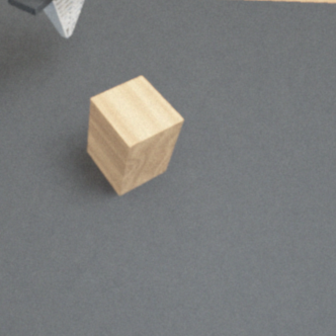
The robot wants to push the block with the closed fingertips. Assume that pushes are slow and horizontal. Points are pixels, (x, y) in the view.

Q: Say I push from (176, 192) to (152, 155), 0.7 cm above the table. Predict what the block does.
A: It slides, and turns counterclockwise by about 25° (seen from above).
